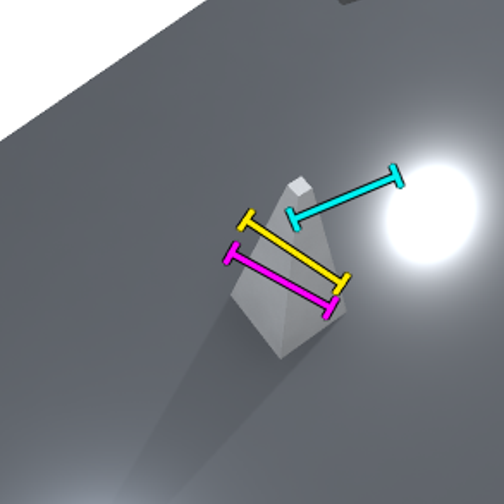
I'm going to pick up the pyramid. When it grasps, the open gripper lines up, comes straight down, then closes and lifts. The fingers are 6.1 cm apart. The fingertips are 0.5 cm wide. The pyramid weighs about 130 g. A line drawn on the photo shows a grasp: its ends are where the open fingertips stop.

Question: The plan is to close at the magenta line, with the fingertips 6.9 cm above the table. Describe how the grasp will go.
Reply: It slips out as the fingers close.
